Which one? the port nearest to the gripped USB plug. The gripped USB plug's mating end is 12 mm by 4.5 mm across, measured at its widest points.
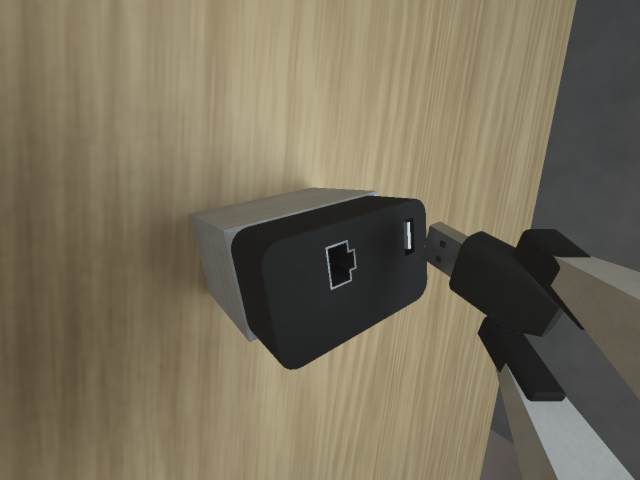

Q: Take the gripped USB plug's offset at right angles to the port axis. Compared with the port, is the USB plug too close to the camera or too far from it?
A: Too close
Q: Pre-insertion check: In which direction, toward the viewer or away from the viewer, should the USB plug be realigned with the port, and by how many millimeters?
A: Away from the viewer, 5 mm
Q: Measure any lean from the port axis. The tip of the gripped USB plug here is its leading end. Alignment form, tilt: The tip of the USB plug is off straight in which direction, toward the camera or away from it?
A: The tip is off straight by 2° toward the camera.
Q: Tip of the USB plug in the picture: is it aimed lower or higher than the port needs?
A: higher
